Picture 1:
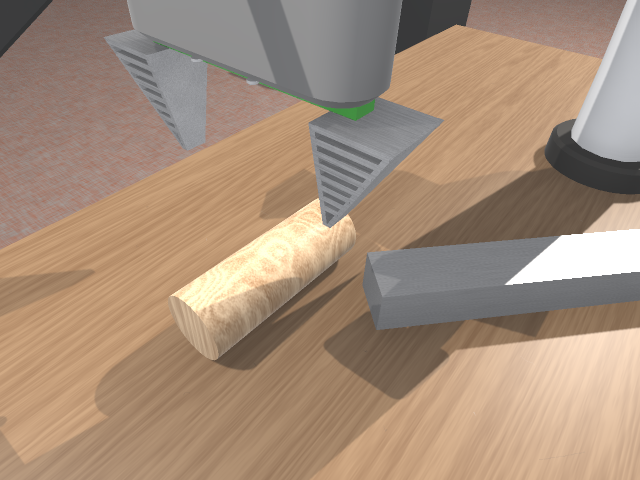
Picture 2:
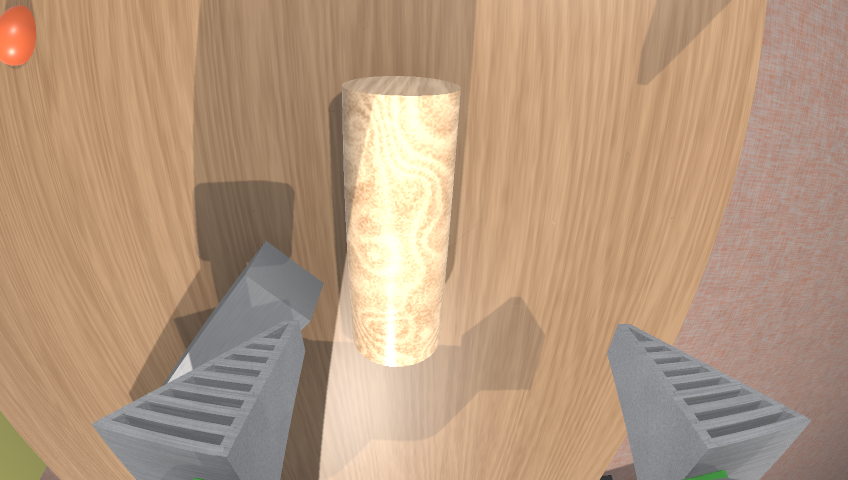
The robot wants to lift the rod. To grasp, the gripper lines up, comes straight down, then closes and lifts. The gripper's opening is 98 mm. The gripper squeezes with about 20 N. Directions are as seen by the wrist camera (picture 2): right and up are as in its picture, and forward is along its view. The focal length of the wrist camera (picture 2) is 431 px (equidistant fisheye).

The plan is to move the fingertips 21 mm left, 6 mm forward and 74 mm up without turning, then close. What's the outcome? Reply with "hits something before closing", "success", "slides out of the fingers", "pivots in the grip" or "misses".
success

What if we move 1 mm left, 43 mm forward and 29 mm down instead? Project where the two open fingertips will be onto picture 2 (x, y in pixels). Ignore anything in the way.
(330, 380) and (563, 382)

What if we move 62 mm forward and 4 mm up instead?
(339, 297) and (556, 301)

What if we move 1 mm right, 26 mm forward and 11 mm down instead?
(325, 350) and (585, 352)

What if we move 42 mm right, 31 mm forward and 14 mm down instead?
(436, 355) and (667, 348)

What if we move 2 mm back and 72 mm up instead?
(302, 103) and (612, 113)

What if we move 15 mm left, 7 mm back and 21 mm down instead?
(255, 403) and (571, 412)

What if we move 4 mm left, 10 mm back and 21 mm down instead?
(284, 411) and (608, 413)
